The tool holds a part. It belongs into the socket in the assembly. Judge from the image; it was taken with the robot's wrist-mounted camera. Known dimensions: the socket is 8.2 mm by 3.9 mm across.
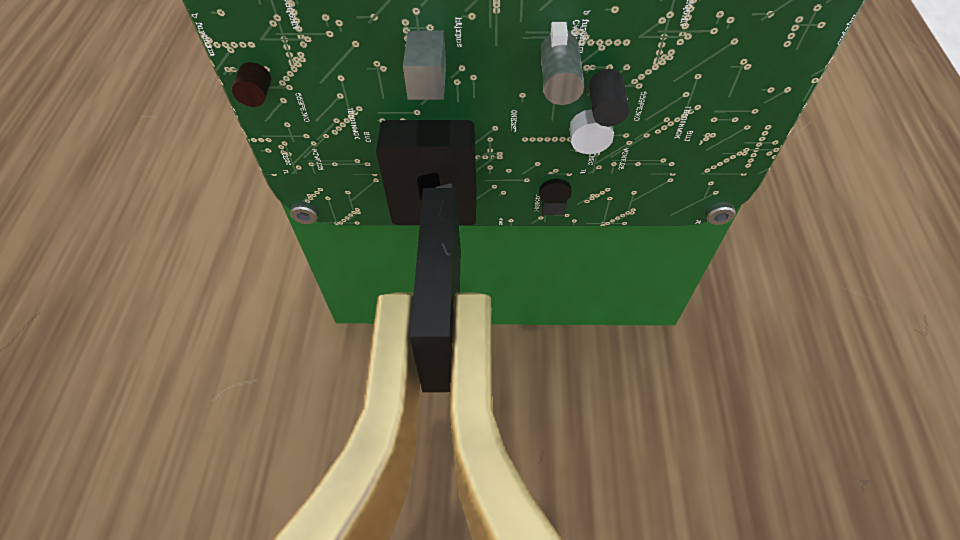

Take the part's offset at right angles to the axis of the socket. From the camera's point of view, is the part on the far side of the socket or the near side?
The near side

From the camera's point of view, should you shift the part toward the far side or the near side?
The far side

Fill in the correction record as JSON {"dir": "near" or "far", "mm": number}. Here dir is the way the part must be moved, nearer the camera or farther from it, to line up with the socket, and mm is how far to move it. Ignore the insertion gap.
{"dir": "far", "mm": 1.5}

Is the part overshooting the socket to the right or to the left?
right

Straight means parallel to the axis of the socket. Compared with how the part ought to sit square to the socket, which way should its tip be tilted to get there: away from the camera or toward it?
Toward it

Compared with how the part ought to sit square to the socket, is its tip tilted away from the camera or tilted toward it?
Away from the camera

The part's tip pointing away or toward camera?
away
